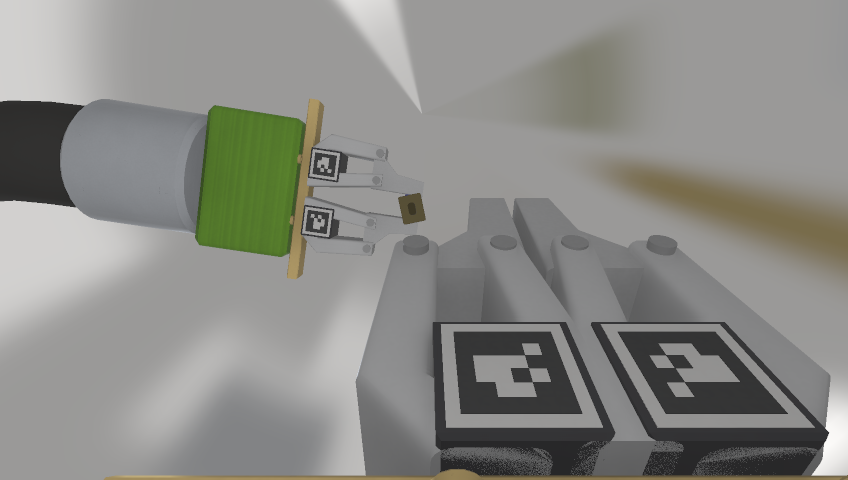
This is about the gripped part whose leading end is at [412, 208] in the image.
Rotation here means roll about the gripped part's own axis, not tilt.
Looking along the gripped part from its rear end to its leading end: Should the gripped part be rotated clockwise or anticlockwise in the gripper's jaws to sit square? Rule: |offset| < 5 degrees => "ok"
anticlockwise
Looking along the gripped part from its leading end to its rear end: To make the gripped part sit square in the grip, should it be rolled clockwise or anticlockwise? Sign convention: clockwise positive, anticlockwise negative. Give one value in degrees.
20
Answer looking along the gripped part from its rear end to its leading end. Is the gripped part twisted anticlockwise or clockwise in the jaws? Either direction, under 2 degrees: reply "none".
clockwise
